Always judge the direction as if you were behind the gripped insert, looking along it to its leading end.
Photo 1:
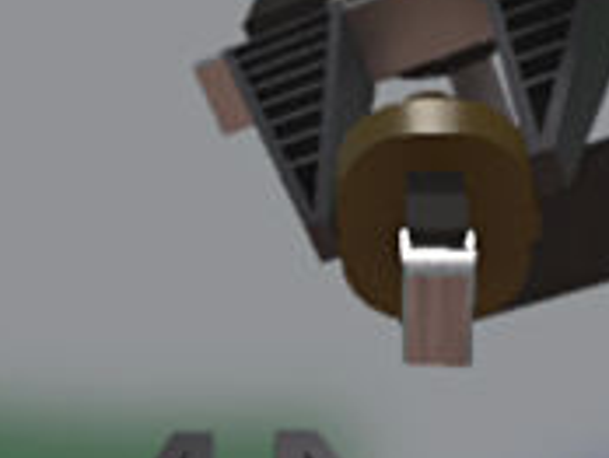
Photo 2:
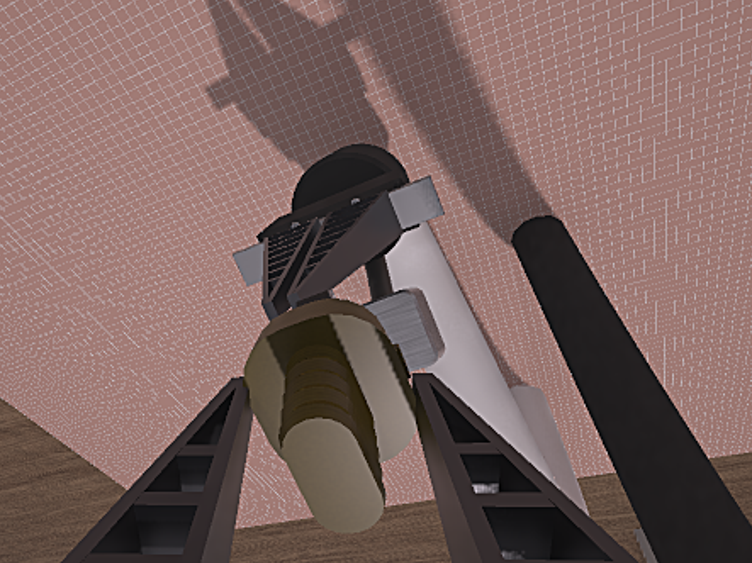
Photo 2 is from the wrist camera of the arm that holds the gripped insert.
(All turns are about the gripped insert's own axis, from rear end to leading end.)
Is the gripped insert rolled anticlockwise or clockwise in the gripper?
Anticlockwise
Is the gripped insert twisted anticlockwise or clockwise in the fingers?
Anticlockwise
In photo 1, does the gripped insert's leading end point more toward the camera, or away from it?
Toward
